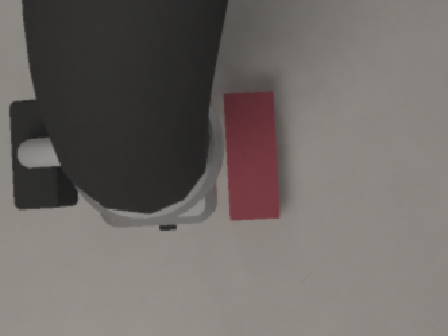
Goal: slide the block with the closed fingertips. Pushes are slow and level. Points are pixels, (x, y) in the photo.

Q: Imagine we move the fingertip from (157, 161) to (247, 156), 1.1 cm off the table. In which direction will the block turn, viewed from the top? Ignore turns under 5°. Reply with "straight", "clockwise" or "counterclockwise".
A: straight
